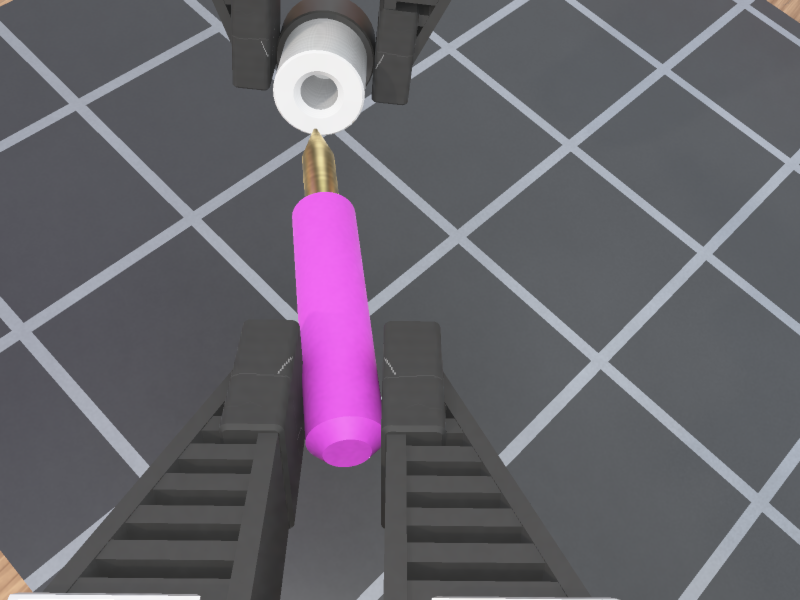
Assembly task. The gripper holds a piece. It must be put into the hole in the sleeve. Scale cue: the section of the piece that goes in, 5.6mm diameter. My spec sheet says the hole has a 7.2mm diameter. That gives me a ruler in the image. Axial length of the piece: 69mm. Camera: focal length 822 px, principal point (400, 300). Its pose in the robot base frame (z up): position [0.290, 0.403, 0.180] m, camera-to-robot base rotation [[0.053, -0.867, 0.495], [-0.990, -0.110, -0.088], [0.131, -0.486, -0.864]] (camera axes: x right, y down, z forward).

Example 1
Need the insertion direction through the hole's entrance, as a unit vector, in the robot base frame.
[0.93, 0.00, -0.36]

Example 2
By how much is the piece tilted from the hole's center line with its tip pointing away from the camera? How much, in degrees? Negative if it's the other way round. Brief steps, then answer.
Tip at (315, 130)
50 mm back along its center line: (336, 339)
If it were straight, that would be at (284, 306)
The difference has a component of 28.1 px further from the camera
At about 5.52 px/mm, that's 28.1 / 5.52 = 5.1 mm
Its rear end leans asin(5.1 / 50) = 6° that way, so its tip points nearer to the camera
Answer: -6

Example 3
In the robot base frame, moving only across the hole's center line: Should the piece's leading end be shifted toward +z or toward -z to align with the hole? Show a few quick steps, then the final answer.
Move to the right ≈ -0.5 mm, along [-0.03, -1.00, -0.07]
Move further from the camera ≈ -1.7 mm, along [-0.36, 0.08, -0.93]
z: -0.5 × -0.07 + -1.7 × -0.93 = 1.6 mm
Answer: +z

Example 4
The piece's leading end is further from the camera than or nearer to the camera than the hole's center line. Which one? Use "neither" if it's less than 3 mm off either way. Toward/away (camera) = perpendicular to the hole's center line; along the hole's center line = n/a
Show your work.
Tip at (315, 130), hole at (318, 95)
Gap along the axis ≈ 10.7 mm
Pushed straight in, it lands at (319, 103)
Its miss has a component of 8.2 px further from the camera
Scale that way ≈ 4.84 px/mm
Offset = 8.2 / 4.84 = 1.7 mm
Answer: neither

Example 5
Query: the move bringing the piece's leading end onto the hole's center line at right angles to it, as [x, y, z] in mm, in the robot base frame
[0.6, 0.4, 1.6]

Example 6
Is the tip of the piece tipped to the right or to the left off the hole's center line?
left

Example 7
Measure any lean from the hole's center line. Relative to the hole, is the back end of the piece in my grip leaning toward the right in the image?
Yes

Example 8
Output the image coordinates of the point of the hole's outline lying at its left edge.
(299, 91)

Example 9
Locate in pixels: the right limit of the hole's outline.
(337, 99)

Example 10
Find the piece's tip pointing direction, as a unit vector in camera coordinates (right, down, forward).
[-0.13, -0.72, 0.68]

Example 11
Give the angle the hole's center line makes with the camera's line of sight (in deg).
26

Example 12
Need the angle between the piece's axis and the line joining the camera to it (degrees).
35

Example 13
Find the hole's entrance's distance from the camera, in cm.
16.1 cm

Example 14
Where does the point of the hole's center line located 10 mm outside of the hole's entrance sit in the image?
(314, 119)
